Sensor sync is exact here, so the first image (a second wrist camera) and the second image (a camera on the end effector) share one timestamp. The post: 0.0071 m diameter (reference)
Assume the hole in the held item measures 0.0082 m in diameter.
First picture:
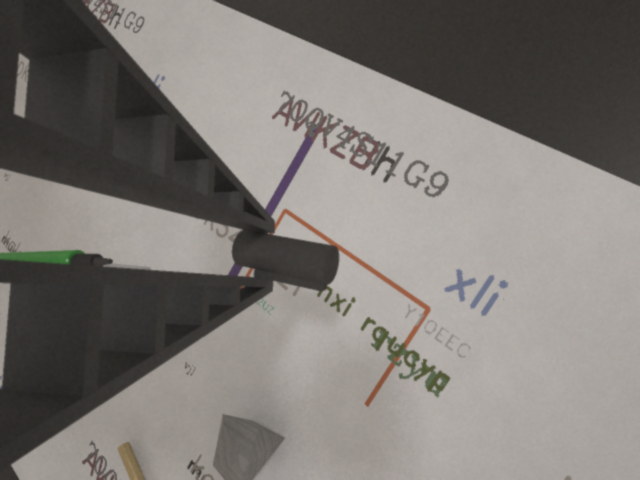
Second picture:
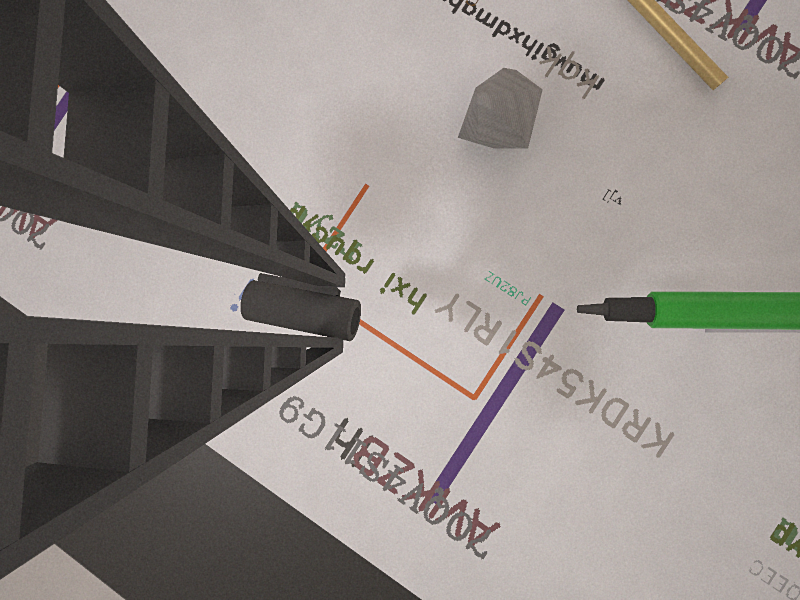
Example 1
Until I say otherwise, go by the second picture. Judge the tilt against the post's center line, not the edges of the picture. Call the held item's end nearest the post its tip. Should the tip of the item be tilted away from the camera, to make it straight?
Yes
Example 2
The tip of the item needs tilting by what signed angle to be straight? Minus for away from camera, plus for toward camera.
-5°
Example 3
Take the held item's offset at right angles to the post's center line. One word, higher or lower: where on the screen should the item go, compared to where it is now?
higher
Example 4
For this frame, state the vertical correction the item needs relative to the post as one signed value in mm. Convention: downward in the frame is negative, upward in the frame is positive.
+3.9 mm
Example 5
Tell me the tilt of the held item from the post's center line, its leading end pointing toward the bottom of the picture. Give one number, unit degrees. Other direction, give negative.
10
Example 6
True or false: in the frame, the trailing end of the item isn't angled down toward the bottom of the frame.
True
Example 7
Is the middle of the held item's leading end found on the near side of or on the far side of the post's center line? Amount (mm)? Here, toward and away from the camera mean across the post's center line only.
far side, 1.2 mm
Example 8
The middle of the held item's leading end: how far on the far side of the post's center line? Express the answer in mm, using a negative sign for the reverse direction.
1.2
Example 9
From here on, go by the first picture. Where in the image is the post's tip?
(110, 261)
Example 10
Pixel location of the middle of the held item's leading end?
(242, 247)
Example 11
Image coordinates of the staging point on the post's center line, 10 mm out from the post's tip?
(128, 261)
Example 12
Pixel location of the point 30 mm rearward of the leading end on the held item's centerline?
(323, 263)
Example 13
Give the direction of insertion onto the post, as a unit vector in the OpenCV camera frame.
[-0.89, 0.03, 0.46]
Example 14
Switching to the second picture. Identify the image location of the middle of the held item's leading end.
(355, 320)
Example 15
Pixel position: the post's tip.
(577, 309)
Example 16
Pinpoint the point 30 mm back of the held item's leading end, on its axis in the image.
(258, 301)
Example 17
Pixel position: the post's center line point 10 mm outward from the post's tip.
(540, 308)
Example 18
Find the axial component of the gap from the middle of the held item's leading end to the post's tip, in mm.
62.2 mm
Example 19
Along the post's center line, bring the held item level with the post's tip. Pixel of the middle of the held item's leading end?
(576, 323)
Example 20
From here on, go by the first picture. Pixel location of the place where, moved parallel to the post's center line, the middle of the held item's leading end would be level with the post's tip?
(114, 251)
